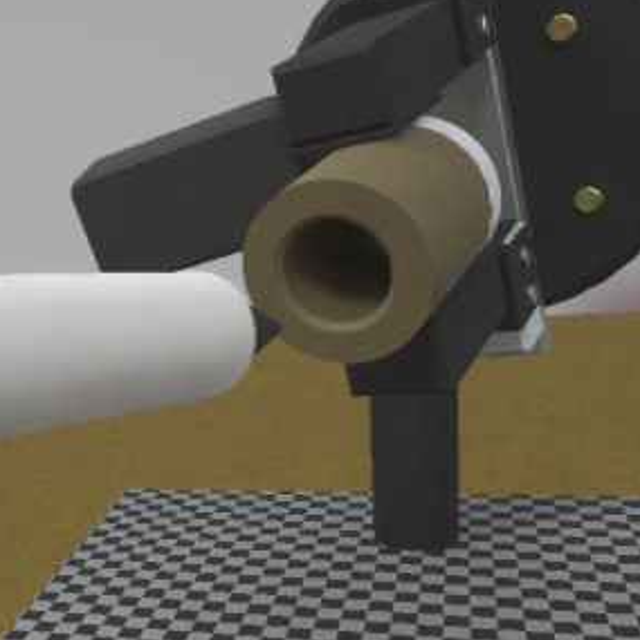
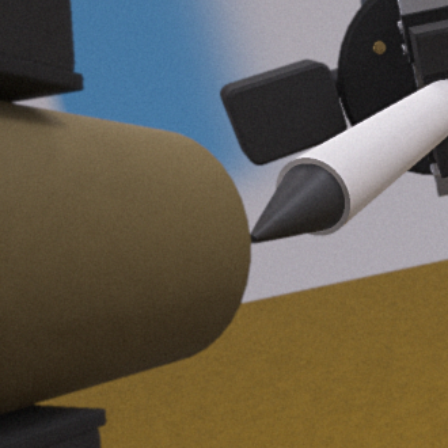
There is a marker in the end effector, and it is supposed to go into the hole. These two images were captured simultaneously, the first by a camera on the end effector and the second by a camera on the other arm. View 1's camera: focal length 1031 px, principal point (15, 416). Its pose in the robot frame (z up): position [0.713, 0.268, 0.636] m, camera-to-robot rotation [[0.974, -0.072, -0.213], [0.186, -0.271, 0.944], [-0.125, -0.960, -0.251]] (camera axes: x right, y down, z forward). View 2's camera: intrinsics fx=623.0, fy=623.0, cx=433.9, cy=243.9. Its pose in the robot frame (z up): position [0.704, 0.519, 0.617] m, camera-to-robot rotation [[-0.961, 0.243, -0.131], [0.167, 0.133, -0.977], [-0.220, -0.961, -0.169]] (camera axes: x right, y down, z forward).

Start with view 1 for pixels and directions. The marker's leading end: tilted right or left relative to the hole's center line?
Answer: Right
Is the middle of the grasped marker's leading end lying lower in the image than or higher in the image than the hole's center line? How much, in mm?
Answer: 0 mm
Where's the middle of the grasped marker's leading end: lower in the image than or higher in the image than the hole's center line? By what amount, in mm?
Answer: 0 mm
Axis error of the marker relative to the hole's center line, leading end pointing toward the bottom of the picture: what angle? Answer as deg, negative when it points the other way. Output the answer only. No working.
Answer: 19
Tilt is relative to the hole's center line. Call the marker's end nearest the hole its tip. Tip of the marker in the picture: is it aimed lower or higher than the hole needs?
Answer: lower
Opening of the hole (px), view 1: (333, 274)
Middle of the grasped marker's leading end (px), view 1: (276, 327)
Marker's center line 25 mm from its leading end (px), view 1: (180, 337)
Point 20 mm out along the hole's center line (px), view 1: (280, 325)
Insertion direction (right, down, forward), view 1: [0.58, -0.46, 0.67]
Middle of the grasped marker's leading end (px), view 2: (252, 239)
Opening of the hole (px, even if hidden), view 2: (152, 247)
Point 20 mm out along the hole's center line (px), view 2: (247, 241)
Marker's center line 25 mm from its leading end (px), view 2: (321, 191)
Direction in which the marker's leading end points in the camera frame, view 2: [-0.29, 0.39, -0.87]
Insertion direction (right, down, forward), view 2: [-0.34, 0.04, -0.94]
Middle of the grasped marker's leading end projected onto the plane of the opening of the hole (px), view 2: (151, 244)
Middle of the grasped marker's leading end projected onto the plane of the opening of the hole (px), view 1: (333, 272)
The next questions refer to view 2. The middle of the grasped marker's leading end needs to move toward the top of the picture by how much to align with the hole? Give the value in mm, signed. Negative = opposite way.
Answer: 0
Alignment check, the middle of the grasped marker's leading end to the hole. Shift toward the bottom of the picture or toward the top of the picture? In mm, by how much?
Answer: 0 mm
